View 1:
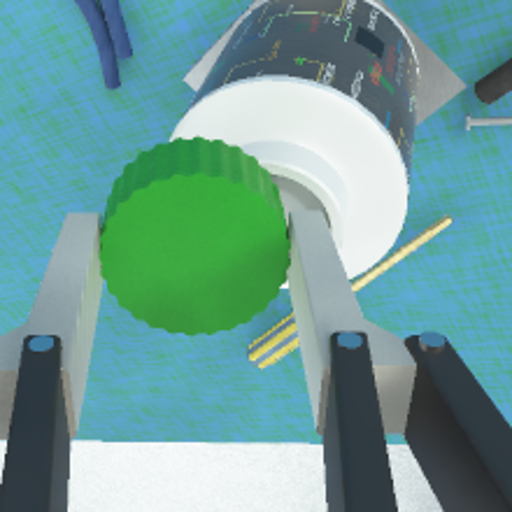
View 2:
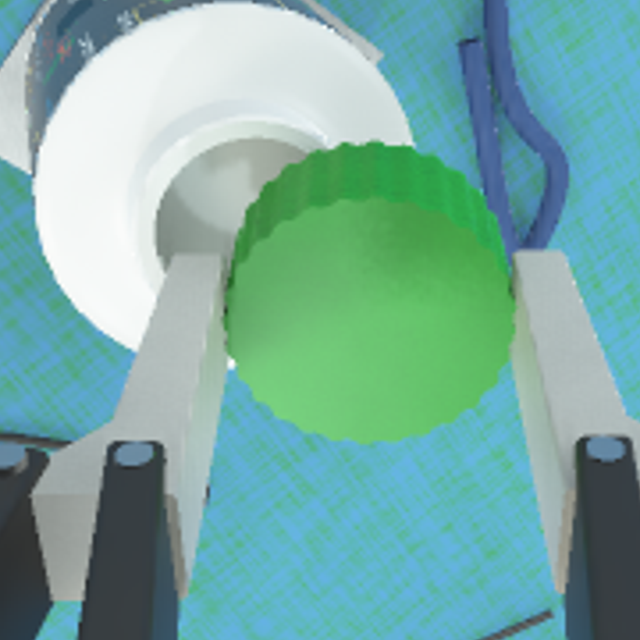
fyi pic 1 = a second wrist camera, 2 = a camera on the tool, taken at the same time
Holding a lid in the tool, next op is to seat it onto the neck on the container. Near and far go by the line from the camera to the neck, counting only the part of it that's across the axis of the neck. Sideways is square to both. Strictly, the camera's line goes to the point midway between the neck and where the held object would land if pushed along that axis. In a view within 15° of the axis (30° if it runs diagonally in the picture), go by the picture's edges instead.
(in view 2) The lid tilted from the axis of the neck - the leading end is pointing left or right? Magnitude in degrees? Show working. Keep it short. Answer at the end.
Leading end at [369, 264]
10 mm back along its center line: [369, 295]
If it were straight, that would be at [386, 288]
The difference has a component of 17.7 px left
At about 6.12 px/mm, that's 17.7 / 6.12 = 2.9 mm
Its tail end leans asin(2.9 / 10) = 17° that way, so its leading end points right
=> Right, 17 degrees

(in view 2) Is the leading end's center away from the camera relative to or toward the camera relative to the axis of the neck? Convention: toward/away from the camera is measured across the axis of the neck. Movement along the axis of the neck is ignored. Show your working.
View 2: leading end at [369, 264], neck at [250, 229]
View 1: leading end at [194, 217], neck at [270, 225]
Let g be the gap along the axis, d the offset away from view 2's camera, and s the offset to the right in view 2
s ≈ 14.1 mm
In view 2 it looks 14.4 mm out along the axis: 0.41 g + 0.91 d - 0.08 s = 14.4
In view 1 it looks 4.3 mm out along the axis: 0.61 g - 0.62 d + 0.5 s = 4.3
Solving: g = 8.8 mm, d = 13.1 mm
=> Away
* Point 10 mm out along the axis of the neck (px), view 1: [262, 247]
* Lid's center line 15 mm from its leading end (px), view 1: [195, 248]
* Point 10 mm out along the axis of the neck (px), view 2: [262, 251]
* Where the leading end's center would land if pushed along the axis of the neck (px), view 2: [355, 244]
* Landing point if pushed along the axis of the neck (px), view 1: [203, 199]

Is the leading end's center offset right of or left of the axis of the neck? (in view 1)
Left

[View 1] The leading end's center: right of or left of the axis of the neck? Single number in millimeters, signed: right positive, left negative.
-19.2
